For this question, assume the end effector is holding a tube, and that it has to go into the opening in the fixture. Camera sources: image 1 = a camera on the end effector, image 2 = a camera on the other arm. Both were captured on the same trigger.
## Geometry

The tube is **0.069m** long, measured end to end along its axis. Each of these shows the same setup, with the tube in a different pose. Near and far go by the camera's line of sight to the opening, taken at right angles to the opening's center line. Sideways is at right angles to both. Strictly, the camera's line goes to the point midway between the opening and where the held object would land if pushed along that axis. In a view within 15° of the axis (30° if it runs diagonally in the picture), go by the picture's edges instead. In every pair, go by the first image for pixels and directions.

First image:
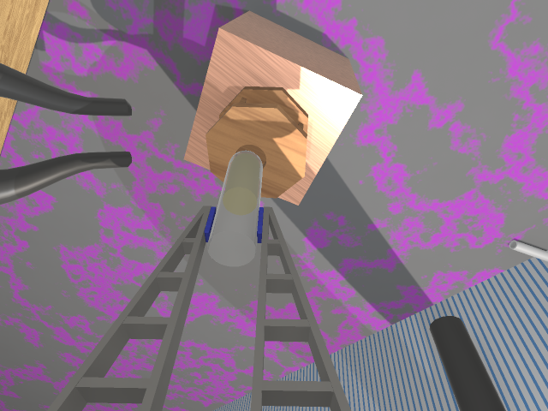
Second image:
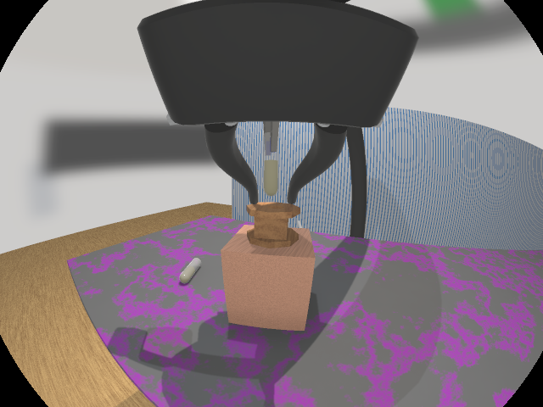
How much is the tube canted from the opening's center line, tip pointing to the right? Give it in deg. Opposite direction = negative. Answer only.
-5

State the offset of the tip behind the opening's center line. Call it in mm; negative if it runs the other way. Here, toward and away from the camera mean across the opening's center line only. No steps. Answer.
-5.6

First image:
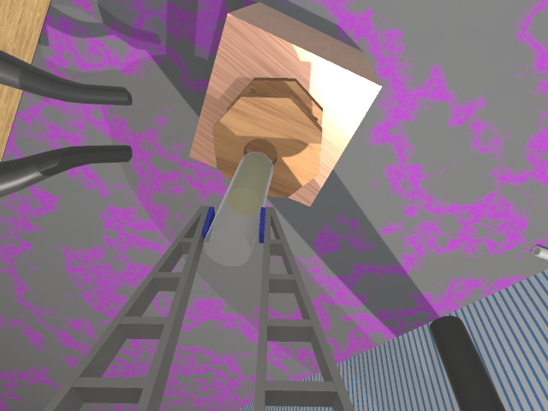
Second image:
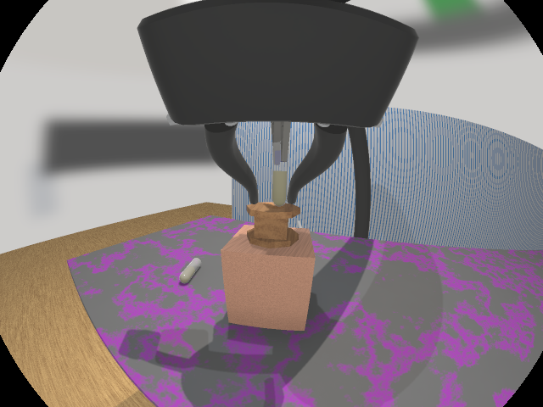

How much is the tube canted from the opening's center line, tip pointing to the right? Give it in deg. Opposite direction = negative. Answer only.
0

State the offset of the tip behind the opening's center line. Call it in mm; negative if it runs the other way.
3.4

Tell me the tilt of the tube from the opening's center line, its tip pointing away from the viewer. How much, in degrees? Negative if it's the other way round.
0

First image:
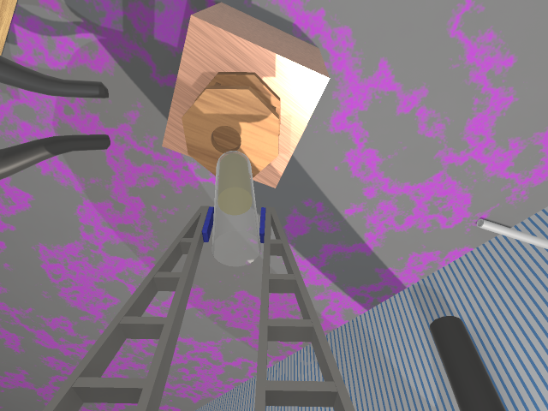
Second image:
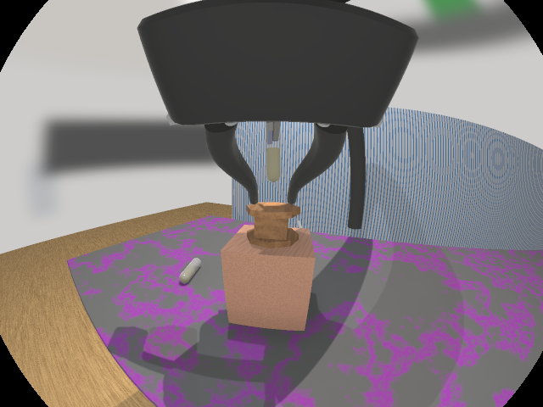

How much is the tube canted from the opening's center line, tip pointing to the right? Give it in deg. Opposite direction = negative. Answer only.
-9

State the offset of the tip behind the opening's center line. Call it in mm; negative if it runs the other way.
-4.0
